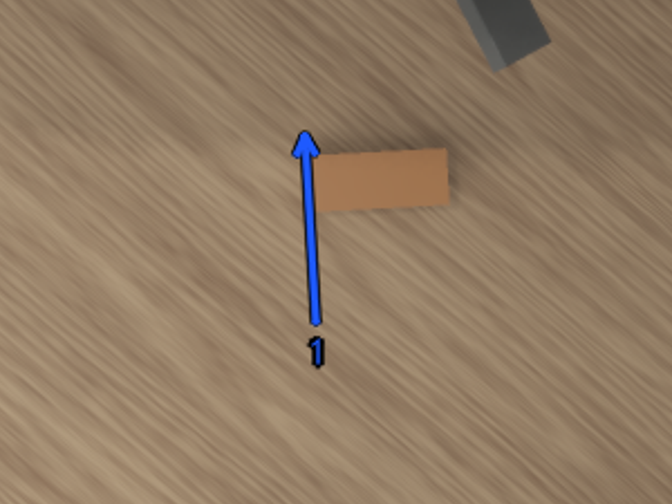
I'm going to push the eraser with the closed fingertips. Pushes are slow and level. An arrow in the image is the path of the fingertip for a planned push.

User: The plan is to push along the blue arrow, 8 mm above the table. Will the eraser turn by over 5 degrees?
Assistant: Yes.
